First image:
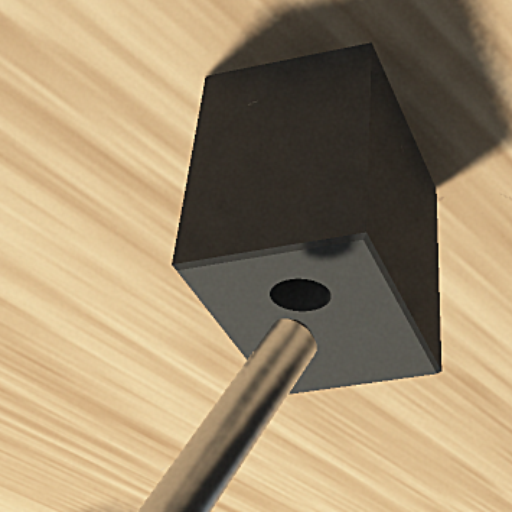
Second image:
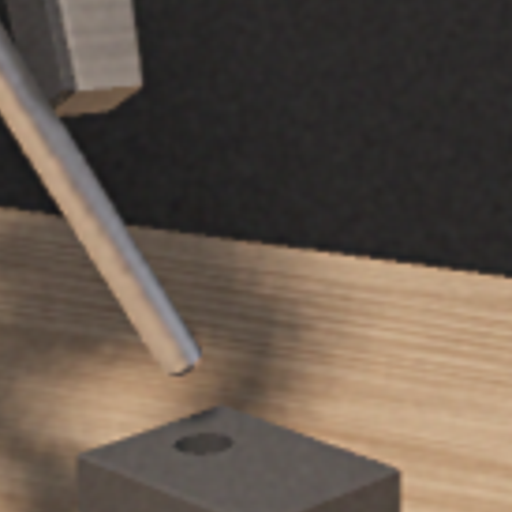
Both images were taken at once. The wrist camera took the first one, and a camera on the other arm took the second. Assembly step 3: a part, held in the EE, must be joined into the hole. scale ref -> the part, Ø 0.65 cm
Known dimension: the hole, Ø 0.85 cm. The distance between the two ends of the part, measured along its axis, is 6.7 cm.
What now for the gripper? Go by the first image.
Swing the part's tail end 25.8° to the right and 10.2° away from the viewer, pivoting on its leading end. Shift the part 7.0 mm away from the viewer. Then push it straight in.
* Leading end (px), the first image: (298, 332)
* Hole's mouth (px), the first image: (300, 295)
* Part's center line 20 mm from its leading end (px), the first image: (211, 458)
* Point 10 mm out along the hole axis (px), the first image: (295, 363)
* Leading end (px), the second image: (187, 368)
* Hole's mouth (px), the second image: (203, 443)
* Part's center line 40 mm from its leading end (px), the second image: (42, 135)
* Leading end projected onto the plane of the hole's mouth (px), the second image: (189, 428)
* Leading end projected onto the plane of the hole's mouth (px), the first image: (303, 267)
